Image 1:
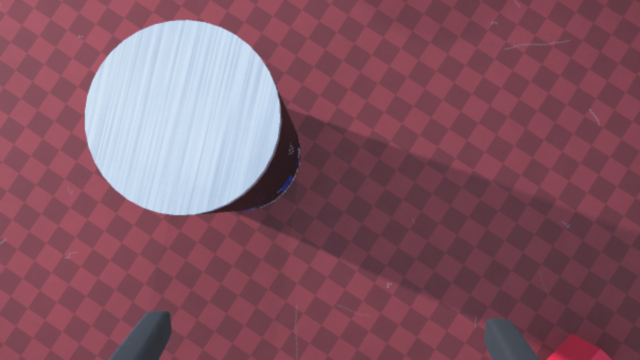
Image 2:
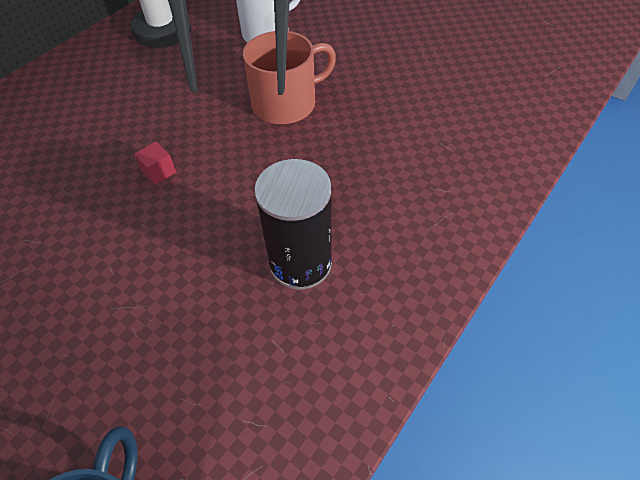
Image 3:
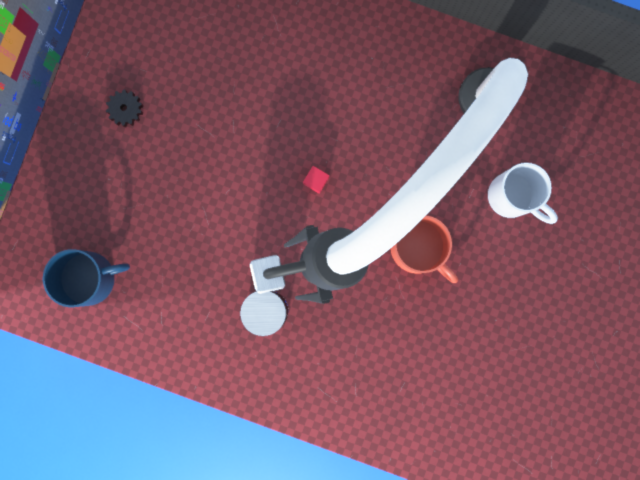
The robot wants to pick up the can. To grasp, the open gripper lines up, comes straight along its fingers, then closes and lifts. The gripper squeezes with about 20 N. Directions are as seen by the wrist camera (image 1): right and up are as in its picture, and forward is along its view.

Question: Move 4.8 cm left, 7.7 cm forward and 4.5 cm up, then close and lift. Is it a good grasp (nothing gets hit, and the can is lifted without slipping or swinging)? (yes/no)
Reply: yes
